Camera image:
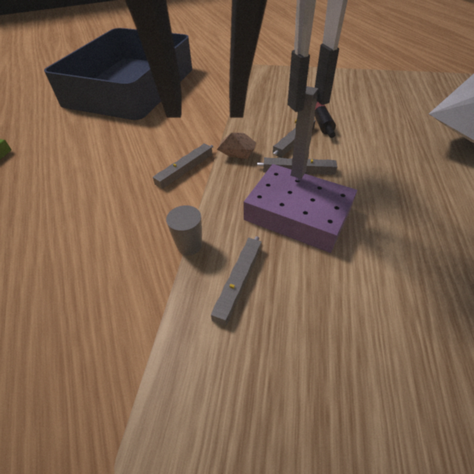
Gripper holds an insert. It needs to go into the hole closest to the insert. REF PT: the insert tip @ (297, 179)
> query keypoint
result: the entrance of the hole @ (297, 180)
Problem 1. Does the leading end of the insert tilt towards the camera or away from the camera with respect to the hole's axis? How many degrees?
1° away

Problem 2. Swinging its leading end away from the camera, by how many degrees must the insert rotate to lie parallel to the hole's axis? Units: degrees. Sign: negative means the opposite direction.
-1

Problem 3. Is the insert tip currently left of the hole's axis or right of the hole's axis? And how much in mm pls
0.0 mm

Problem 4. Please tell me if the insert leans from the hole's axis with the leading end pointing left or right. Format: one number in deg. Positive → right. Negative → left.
1

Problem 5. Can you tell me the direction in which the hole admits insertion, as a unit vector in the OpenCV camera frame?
[0.02, 0.65, 0.76]

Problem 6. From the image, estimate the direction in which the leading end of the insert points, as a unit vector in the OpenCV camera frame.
[0.04, 0.64, 0.77]

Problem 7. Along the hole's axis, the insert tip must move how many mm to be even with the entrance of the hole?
2.1 mm

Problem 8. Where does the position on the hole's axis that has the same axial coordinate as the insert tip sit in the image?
(297, 179)

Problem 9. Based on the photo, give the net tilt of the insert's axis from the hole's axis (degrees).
2
